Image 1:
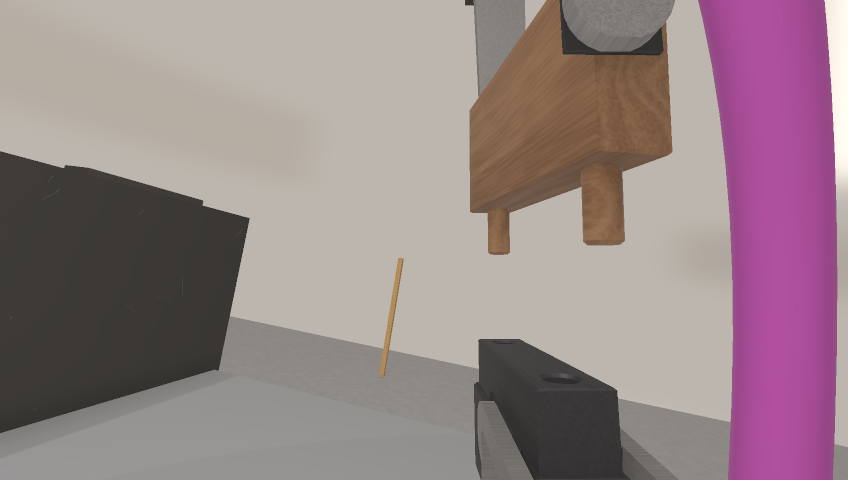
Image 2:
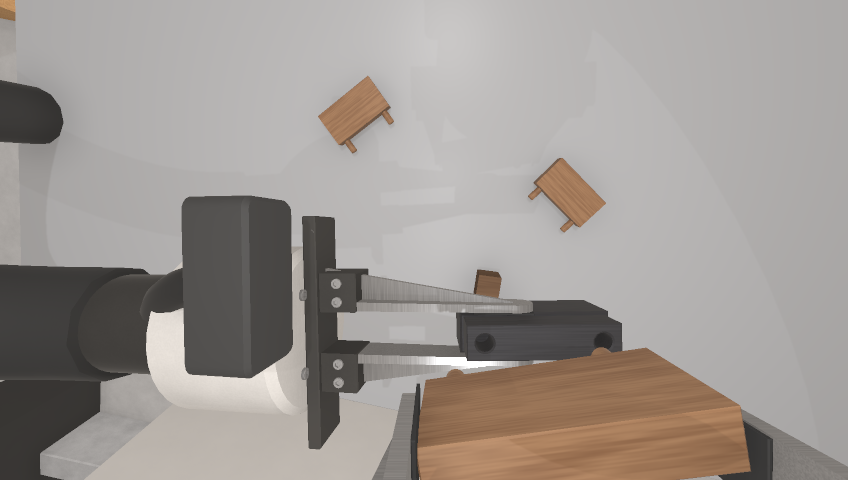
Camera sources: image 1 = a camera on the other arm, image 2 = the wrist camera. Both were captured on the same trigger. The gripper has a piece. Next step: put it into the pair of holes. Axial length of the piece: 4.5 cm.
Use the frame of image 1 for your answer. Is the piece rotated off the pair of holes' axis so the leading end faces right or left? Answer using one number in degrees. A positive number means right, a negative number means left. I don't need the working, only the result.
-1.2
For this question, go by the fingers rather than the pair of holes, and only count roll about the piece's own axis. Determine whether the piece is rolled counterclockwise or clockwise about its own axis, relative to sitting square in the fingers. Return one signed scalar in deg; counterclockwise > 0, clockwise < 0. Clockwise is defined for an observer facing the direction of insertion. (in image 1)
9.1
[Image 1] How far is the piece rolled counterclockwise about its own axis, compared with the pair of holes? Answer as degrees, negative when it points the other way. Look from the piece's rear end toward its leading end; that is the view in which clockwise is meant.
9.1
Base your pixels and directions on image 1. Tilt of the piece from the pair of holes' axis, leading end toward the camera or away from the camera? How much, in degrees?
2.7 deg away
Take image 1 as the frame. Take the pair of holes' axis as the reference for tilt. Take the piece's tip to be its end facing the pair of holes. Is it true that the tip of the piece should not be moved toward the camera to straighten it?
No
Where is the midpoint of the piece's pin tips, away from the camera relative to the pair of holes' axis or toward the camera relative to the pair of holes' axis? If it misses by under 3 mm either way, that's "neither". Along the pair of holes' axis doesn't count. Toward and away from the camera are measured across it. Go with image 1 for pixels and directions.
Toward
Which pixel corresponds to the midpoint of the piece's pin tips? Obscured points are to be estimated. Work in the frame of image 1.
(537, 250)
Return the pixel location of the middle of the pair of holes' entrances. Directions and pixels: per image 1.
(525, 355)
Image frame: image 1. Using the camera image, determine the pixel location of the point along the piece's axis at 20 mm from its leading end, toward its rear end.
(535, 163)
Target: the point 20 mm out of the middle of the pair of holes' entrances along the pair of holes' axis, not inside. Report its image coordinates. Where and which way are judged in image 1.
(522, 275)
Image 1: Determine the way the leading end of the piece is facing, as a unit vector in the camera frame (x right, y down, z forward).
[0.00, 1.00, -0.08]
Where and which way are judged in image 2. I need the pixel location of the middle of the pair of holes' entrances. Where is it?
(544, 342)
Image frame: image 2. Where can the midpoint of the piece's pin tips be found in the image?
(527, 367)
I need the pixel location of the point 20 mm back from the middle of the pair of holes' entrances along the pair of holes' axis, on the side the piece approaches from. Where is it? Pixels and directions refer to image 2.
(563, 361)
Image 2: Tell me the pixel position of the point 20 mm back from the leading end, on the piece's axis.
(543, 397)
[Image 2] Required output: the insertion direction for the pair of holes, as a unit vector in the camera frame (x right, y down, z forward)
[0.02, -0.03, 1.00]
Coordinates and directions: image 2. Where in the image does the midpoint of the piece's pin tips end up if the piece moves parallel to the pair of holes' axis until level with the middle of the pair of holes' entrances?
(509, 342)
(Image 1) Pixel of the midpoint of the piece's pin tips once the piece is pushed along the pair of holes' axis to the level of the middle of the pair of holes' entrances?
(541, 367)
